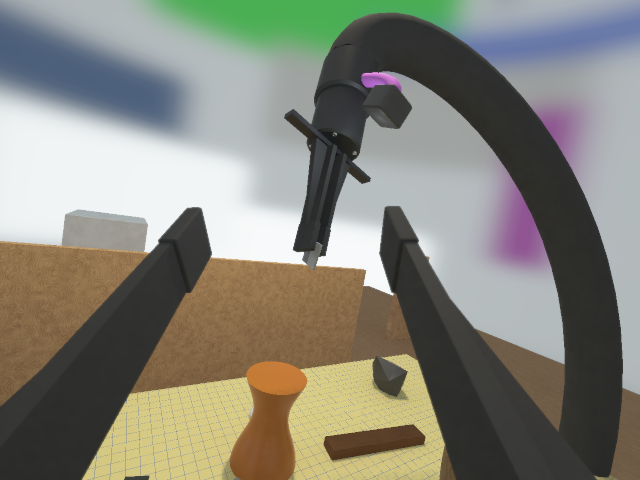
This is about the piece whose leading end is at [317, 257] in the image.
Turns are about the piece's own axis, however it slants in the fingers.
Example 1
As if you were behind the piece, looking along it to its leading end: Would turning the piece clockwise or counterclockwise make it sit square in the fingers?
Counterclockwise

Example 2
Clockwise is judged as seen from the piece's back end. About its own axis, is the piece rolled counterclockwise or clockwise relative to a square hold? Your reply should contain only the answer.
Clockwise

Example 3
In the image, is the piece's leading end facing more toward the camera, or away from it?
Toward
